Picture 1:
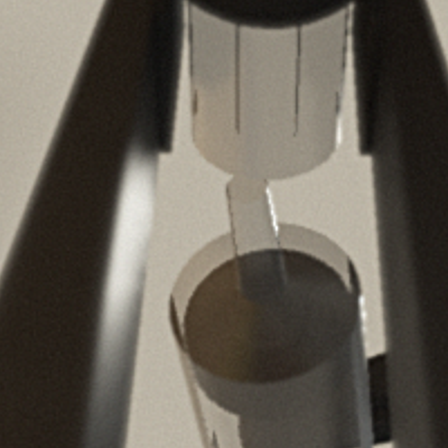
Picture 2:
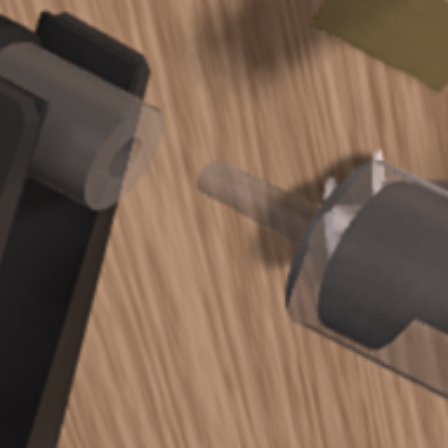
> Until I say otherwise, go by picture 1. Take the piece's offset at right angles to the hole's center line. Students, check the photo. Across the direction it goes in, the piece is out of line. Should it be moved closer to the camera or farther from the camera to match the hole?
Closer
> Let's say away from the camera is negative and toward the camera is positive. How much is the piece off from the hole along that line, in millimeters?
-2 mm
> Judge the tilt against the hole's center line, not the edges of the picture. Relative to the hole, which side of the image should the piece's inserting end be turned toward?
Right
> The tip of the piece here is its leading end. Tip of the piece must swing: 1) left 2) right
2
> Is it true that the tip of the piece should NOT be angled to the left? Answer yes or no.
yes
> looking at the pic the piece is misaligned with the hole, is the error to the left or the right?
to the left
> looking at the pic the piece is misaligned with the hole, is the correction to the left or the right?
to the right
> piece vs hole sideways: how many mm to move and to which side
2 mm, right
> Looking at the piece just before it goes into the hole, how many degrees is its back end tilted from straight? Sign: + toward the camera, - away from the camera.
-5.3°
